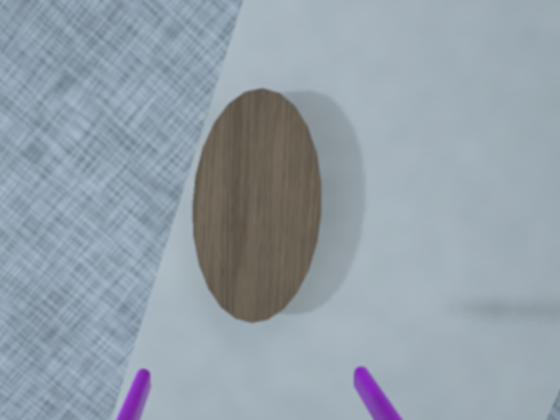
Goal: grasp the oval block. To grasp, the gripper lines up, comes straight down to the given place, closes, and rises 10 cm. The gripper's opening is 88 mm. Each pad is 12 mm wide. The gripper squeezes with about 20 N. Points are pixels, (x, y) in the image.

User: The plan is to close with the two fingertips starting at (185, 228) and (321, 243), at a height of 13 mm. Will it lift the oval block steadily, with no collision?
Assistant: Yes.
